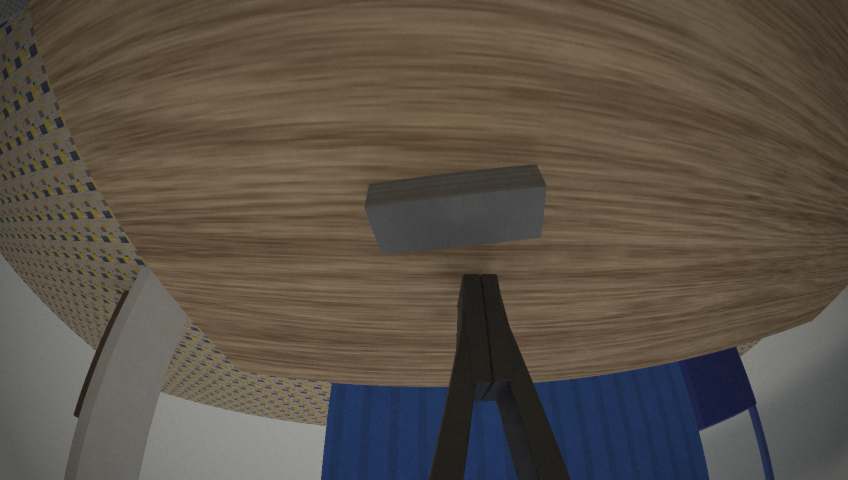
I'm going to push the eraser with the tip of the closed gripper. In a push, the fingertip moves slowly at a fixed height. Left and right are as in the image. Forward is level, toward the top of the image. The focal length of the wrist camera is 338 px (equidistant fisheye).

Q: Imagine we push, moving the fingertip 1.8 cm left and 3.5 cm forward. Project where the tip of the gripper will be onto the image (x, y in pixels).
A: (431, 225)

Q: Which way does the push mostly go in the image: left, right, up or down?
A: up

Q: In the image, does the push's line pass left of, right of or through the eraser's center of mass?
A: Left of it

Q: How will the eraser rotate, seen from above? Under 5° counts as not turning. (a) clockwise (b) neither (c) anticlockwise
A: a
